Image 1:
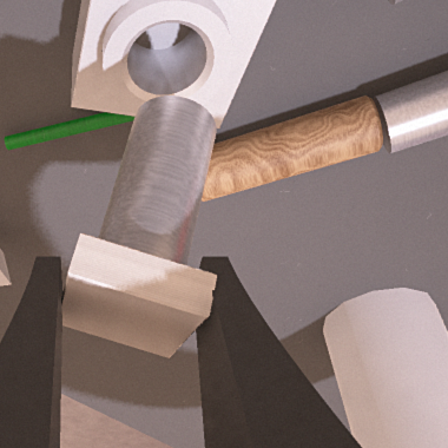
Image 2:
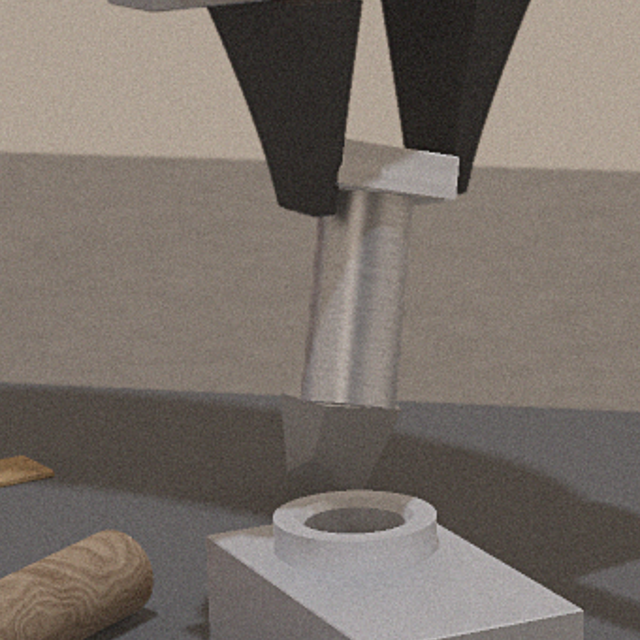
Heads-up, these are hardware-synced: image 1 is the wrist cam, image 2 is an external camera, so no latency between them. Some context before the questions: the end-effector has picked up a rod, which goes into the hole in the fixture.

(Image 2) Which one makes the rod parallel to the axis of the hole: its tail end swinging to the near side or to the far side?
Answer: near side
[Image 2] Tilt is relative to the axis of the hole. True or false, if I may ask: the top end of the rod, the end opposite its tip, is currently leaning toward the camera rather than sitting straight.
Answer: False
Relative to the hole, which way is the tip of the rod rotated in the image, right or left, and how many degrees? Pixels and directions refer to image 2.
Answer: Left, 6.6 degrees
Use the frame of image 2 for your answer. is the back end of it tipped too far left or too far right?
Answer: right
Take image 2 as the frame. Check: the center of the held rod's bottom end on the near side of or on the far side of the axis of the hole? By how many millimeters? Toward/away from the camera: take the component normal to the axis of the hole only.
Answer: 1 mm to the far side
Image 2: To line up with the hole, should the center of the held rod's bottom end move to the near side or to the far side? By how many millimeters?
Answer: 1 mm to the near side
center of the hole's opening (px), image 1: (167, 64)
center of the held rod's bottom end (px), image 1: (174, 126)
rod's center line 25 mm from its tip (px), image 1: (156, 196)
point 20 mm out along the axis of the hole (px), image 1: (173, 104)
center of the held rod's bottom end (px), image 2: (347, 404)
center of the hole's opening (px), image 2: (354, 515)
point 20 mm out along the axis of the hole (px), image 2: (353, 437)
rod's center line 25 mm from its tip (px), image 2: (357, 302)
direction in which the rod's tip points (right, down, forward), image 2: [-0.09, 1.00, -0.01]
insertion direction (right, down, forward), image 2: [0.01, 0.96, 0.29]
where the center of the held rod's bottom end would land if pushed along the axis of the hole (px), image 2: (350, 513)
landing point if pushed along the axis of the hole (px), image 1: (166, 70)
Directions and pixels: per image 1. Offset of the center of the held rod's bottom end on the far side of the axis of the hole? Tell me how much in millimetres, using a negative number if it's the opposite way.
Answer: 2
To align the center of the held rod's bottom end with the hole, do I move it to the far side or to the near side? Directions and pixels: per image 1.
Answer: near side
